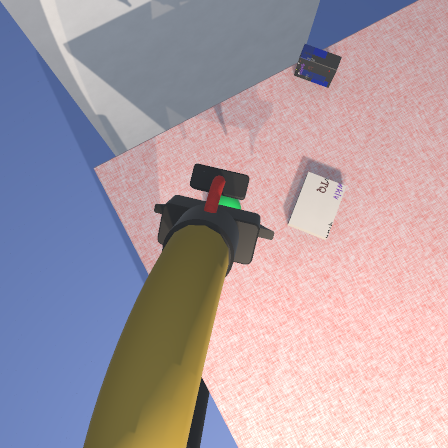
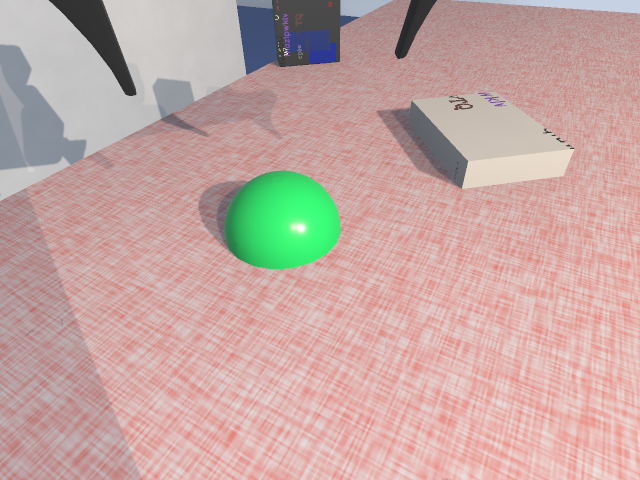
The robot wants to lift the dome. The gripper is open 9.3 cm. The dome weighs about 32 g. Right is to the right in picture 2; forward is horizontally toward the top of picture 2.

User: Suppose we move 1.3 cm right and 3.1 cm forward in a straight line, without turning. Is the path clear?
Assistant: Yes
